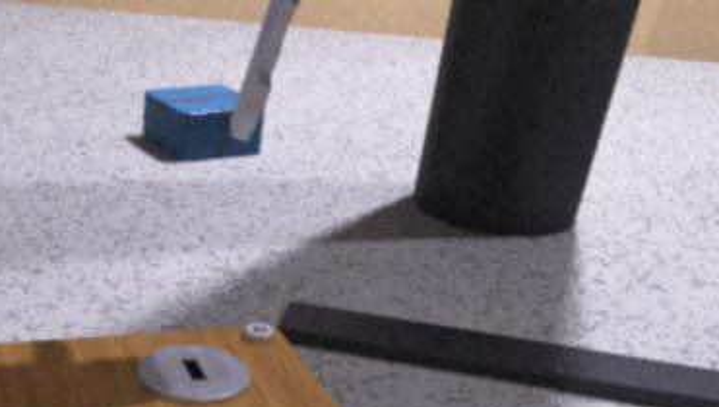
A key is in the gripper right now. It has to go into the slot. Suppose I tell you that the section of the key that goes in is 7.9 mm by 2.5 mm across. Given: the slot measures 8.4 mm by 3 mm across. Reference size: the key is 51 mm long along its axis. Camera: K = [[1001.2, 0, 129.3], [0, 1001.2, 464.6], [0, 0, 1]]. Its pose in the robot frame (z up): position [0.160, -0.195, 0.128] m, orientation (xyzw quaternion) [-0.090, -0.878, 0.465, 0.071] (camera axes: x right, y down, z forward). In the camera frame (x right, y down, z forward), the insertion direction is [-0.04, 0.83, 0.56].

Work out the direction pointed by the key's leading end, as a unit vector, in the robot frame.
[0.35, 0.28, -0.89]
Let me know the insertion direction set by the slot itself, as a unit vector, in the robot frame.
[0.00, 0.00, -1.00]
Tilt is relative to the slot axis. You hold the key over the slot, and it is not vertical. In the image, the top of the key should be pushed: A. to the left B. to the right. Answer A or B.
A
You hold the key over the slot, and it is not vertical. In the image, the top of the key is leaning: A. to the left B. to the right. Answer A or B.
B
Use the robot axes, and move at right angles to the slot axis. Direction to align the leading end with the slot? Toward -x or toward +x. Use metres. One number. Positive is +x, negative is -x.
0.0044
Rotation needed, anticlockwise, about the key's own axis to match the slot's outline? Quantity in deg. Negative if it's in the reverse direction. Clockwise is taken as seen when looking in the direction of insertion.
1
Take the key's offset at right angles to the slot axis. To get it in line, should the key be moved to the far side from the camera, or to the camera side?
To the camera side, 1.4 mm.
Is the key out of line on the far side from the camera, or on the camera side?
On the far side from the camera, 1.4 mm.
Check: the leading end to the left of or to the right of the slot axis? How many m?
0.0041 m right
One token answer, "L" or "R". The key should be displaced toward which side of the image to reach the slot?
L
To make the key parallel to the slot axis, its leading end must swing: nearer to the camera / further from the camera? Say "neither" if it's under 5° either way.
Further
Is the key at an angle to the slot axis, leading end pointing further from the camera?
No
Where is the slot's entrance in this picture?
(194, 369)
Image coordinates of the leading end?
(239, 137)
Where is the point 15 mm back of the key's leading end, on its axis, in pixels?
(269, 48)
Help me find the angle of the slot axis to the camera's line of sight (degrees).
62
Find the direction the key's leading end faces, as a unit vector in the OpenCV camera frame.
[-0.32, 0.93, 0.20]
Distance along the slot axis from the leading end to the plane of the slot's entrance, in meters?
0.0441 m
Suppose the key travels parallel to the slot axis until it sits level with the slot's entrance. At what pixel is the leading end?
(215, 368)
